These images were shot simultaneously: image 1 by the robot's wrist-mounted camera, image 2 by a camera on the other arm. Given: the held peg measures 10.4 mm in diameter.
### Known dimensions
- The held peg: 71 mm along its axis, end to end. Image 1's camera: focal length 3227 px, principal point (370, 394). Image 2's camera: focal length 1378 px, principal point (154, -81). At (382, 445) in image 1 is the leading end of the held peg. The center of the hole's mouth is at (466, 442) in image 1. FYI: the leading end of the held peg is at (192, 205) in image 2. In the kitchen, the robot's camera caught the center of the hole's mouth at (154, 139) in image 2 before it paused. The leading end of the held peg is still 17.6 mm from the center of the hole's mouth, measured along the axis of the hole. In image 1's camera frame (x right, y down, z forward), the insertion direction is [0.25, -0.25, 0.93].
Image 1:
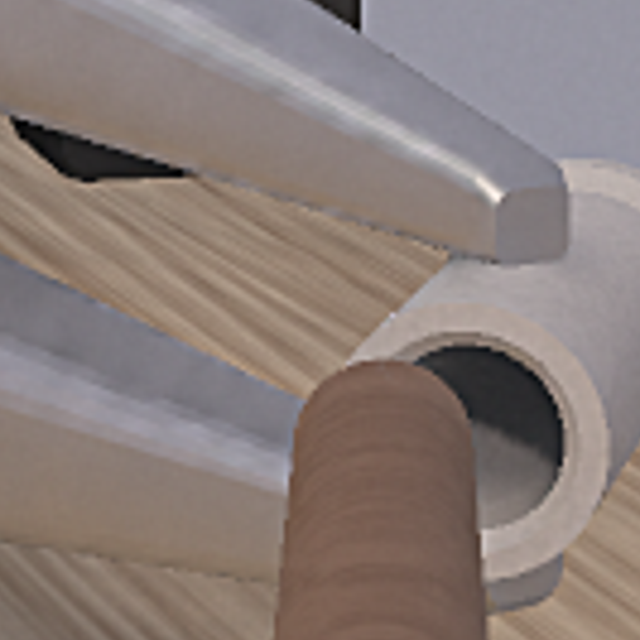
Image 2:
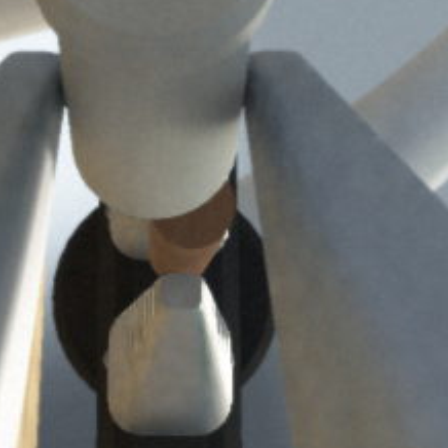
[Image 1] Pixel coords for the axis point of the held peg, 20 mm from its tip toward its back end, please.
(381, 554)
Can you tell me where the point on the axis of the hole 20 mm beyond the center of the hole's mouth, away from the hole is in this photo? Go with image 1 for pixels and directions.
(389, 535)
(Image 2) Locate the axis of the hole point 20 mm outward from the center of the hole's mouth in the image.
(154, 203)
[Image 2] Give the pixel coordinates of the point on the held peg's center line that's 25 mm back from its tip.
(186, 225)
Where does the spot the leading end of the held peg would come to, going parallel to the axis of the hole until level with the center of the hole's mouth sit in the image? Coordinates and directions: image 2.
(196, 147)
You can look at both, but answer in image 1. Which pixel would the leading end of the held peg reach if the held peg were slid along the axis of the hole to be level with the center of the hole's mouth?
(451, 370)
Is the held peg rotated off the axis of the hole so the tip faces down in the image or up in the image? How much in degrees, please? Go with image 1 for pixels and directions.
0°
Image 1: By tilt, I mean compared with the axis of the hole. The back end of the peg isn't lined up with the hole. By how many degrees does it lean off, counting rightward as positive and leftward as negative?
+14°
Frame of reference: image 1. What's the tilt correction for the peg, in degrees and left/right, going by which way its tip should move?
14° right
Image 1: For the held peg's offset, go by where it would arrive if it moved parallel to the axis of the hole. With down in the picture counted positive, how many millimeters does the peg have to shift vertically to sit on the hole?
4.7 mm
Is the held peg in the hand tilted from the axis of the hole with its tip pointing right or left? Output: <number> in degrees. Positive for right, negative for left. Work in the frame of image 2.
1
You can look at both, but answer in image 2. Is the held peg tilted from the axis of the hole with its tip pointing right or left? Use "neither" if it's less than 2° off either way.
neither
